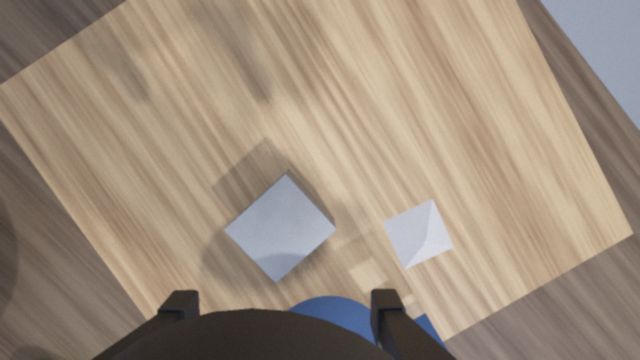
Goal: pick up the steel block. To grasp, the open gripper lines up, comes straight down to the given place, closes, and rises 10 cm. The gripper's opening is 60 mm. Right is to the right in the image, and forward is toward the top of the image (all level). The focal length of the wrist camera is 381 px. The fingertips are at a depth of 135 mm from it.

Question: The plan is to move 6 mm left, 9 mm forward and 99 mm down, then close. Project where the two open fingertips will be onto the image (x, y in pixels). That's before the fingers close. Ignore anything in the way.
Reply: (238, 216) and (337, 216)

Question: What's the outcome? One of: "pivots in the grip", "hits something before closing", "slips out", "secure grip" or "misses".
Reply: hits something before closing
